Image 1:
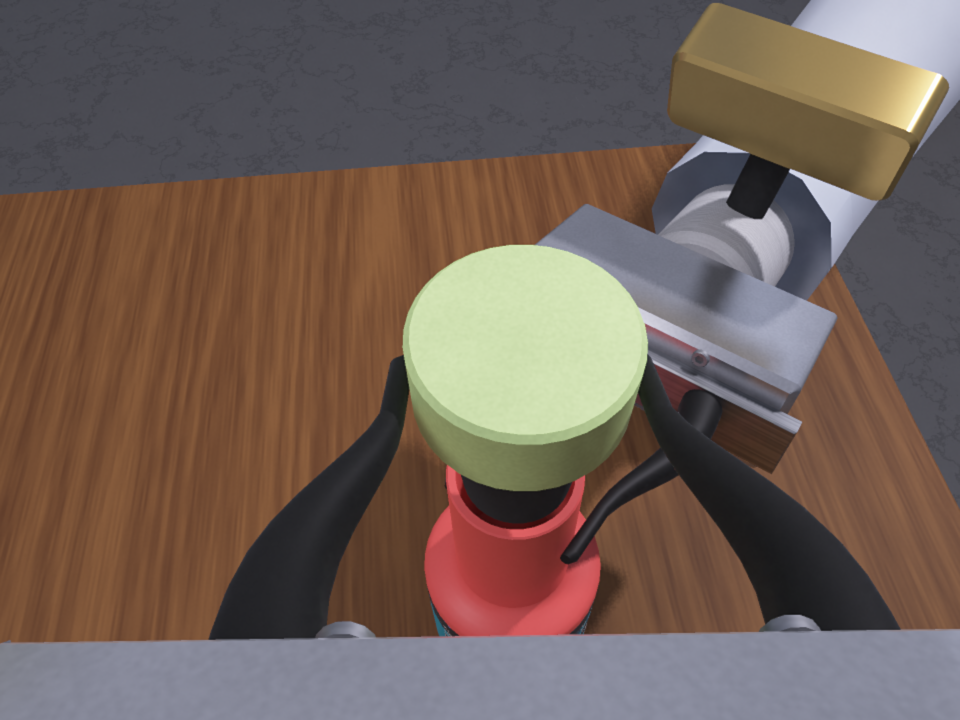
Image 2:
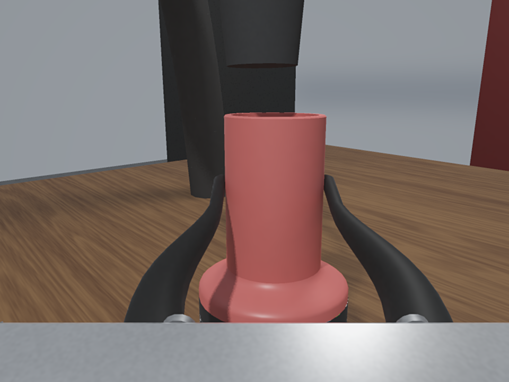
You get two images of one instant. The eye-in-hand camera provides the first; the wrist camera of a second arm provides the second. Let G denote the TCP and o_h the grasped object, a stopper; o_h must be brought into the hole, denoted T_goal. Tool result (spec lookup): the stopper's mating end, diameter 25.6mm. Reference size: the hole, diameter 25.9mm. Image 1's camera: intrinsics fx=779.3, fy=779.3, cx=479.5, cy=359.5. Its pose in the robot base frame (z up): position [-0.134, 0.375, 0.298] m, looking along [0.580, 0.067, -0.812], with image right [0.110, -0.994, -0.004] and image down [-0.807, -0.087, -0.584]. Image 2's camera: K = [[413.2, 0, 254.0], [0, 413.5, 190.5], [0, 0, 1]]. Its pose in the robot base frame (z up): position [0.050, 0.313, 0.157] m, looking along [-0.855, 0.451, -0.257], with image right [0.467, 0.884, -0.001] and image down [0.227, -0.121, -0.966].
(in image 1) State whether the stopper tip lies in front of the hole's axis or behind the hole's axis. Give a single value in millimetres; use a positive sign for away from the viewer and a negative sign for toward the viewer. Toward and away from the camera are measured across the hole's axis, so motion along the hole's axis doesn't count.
-7
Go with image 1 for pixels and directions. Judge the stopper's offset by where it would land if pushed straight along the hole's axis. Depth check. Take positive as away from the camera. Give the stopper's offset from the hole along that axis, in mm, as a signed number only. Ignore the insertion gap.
-7
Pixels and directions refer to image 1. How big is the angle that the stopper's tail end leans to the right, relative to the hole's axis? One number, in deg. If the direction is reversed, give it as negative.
0.5
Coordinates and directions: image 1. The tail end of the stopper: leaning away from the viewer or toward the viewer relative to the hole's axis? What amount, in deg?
0.6 degrees toward
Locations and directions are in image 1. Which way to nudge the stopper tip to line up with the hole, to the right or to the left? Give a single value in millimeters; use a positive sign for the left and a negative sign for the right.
0
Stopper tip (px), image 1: [516, 471]
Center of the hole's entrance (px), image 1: [515, 472]
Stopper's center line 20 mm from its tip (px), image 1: [519, 421]
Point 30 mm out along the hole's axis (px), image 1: [517, 399]
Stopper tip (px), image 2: [262, 65]
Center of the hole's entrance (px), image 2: [274, 114]
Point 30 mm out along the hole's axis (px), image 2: [276, 5]
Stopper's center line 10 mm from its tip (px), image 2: [261, 30]
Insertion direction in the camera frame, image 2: [0.00, 0.97, 0.23]
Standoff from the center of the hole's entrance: 14 mm
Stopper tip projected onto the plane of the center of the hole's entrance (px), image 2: [262, 113]
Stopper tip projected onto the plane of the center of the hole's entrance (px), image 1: [515, 501]
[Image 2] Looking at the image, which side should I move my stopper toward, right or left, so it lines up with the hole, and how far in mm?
Right, 4 mm
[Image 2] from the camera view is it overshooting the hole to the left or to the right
to the left
